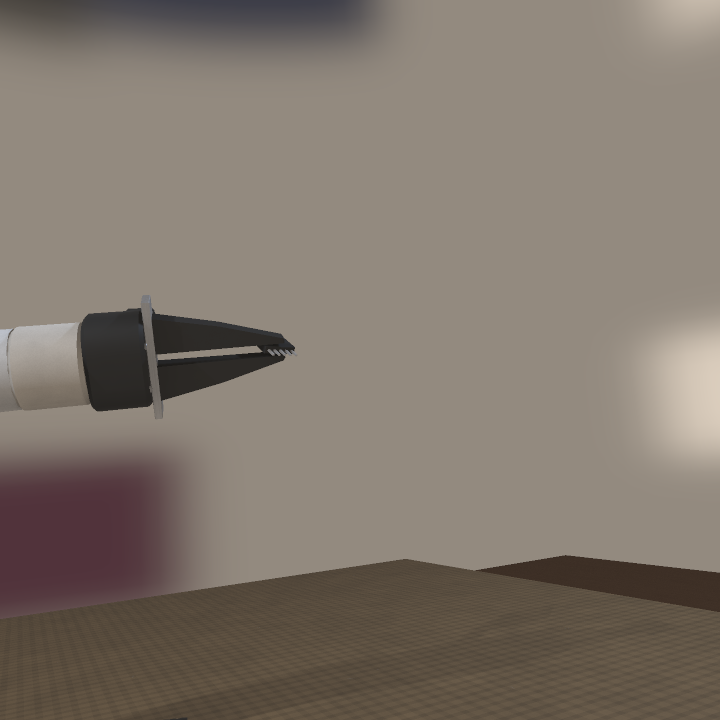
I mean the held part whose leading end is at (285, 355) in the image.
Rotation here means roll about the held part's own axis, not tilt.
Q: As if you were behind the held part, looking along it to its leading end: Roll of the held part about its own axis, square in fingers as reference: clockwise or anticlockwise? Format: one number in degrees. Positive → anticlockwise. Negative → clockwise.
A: 13
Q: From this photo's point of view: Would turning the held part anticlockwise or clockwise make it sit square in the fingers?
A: Anticlockwise
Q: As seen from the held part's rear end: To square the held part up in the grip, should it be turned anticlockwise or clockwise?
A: Clockwise
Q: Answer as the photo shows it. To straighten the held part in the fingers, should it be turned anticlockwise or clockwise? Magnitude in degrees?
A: Anticlockwise, 13°
